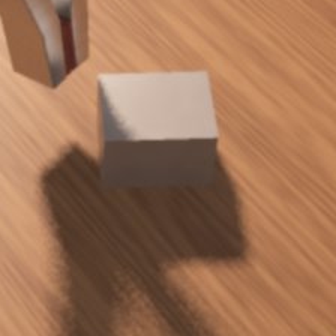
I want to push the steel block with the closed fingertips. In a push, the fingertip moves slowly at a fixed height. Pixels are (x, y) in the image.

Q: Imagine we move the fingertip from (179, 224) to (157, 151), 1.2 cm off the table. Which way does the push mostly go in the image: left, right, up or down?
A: up

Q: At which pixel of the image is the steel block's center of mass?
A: (154, 129)

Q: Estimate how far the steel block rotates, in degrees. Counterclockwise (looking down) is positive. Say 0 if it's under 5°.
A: 0
